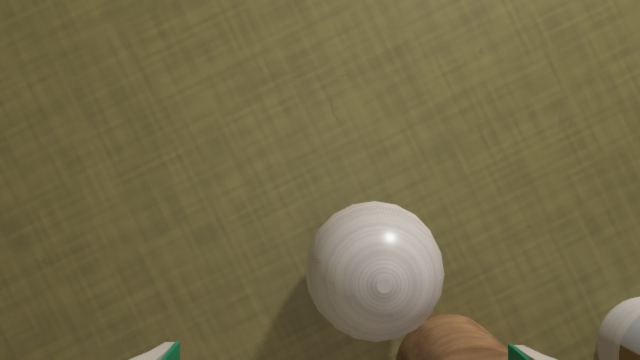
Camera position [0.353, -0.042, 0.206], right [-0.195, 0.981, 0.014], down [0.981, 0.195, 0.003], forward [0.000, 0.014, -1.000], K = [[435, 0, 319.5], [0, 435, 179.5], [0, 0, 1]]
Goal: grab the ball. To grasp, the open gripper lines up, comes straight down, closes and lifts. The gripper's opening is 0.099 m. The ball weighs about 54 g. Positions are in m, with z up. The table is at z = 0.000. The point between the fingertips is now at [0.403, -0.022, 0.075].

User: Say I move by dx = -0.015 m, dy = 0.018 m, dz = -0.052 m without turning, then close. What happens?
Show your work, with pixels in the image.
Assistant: Open fingertips: [267, 276] and [502, 278]
Their height above the table: 0.023 m
Way in: clear.
The fingers overlap it by 0.032 m from their tips.
Width at the pads: 0.055 m
Once gripped, the pads press on it about 10° from head-on.
Weight: about 54 g
Center of mass: [373, 269], 0.004 m horizontally from the middle of where it's gripped
The pads can hold that.
Answer: It's held firmly, and lifts cleanly.
